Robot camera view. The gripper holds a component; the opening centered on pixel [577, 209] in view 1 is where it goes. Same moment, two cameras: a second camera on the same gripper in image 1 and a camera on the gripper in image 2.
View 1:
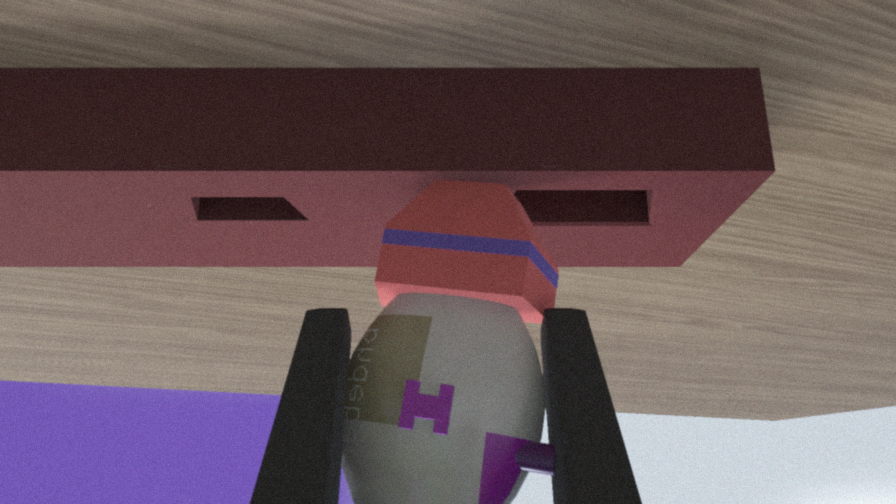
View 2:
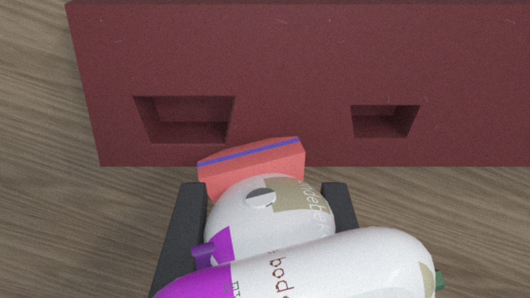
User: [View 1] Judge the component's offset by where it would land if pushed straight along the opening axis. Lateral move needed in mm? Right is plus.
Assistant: 18 mm

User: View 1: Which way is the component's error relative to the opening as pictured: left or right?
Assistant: Left

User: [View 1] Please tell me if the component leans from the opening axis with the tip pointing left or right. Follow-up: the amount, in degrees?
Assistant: 9° right

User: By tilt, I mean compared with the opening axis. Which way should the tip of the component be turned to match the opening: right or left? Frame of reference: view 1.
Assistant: Left

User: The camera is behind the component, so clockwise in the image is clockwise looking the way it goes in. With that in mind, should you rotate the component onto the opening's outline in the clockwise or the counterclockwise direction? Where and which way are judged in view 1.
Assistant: Rotate it in the clockwise direction.

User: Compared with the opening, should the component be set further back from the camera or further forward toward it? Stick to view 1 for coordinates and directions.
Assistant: Further back
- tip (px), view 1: (474, 191)
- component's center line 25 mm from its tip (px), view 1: (451, 331)
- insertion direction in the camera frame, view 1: [0.00, -0.95, 0.32]
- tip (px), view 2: (248, 154)
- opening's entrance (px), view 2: (185, 121)
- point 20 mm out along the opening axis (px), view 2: (174, 153)
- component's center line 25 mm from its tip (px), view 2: (260, 198)
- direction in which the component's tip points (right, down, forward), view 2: [-0.16, -0.48, 0.86]
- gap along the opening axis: 1 mm
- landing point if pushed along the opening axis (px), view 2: (248, 152)
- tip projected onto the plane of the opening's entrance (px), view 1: (474, 184)

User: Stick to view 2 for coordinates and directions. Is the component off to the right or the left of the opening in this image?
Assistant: The right

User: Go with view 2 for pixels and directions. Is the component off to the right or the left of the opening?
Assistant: It's off to the right.
